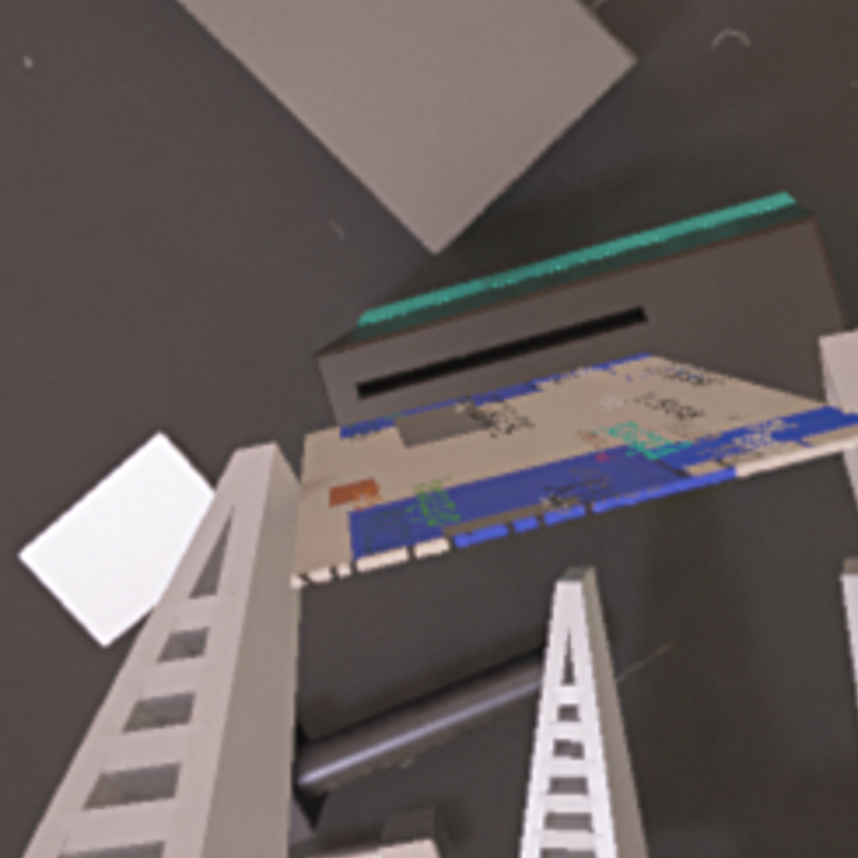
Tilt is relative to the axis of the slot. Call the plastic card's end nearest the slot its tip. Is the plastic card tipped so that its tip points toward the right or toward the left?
Its tip points toward the left.
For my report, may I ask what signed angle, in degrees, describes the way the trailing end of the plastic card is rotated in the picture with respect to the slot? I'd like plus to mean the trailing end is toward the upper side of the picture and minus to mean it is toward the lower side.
+6°
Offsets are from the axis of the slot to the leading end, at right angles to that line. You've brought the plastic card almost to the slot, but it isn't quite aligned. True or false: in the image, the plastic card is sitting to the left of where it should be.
False
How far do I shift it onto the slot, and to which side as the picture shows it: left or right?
2 mm to the left
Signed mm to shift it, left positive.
2 mm
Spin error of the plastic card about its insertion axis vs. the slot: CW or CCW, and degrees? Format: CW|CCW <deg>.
CW 4
